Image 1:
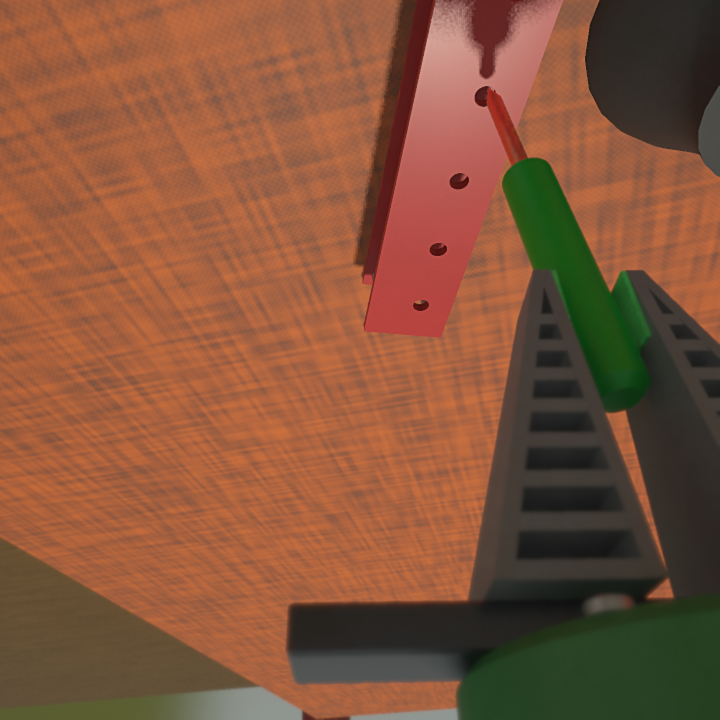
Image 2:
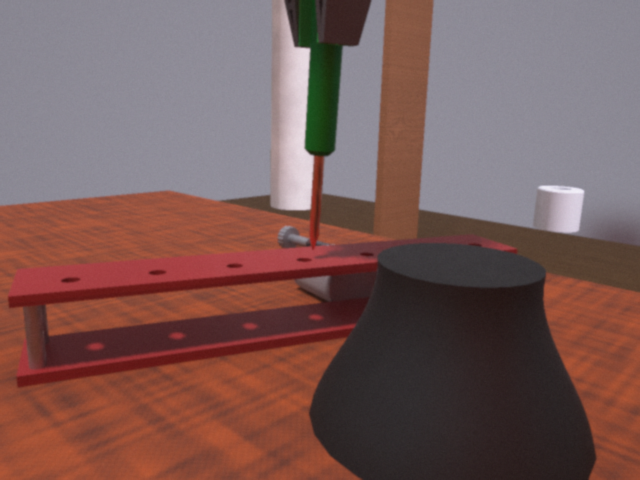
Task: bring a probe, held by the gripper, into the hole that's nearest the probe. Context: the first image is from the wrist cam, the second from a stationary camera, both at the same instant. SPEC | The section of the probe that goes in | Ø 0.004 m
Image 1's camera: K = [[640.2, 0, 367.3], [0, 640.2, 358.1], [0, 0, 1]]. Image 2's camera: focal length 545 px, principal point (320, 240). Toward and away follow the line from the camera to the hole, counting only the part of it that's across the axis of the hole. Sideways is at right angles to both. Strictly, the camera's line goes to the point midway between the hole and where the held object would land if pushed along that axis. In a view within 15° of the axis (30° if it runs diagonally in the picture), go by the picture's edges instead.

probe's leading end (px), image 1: (489, 89)
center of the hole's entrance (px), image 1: (485, 96)
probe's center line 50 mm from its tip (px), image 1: (541, 214)
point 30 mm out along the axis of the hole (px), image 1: (502, 163)
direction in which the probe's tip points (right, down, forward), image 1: [-0.10, -0.78, 0.62]
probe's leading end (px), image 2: (313, 249)
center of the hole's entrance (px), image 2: (304, 259)
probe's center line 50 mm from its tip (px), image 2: (321, 115)
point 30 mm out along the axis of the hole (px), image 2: (305, 180)
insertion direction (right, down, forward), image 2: [-0.03, 0.97, 0.23]
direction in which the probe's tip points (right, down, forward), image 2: [-0.07, 0.95, 0.30]
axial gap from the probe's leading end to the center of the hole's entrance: 3 mm
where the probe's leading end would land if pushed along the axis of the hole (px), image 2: (312, 258)
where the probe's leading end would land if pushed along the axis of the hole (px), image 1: (487, 82)
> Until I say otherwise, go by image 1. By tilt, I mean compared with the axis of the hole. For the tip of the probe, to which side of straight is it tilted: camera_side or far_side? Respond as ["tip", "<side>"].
["tip", "camera_side"]
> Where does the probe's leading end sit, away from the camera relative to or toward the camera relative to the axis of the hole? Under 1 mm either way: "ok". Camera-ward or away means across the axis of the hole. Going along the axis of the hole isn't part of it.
toward
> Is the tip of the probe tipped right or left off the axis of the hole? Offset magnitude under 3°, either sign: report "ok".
left
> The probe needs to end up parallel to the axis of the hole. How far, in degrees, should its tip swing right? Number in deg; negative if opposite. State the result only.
4.1
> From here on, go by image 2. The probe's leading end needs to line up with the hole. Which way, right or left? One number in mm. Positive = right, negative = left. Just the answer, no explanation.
-3
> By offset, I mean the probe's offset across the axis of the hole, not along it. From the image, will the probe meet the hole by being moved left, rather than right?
Yes
